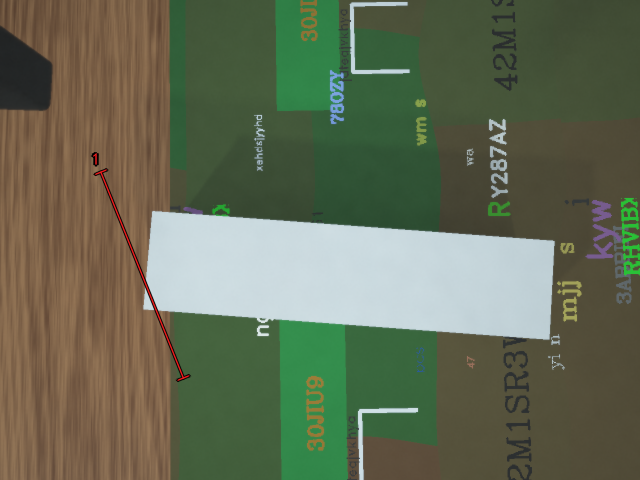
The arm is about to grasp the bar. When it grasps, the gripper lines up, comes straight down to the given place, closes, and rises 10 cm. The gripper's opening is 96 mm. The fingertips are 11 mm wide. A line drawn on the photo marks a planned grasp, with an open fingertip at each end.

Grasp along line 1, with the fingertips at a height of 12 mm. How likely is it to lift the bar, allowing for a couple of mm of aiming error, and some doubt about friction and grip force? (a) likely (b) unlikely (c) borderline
b

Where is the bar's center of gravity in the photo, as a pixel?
[347, 273]
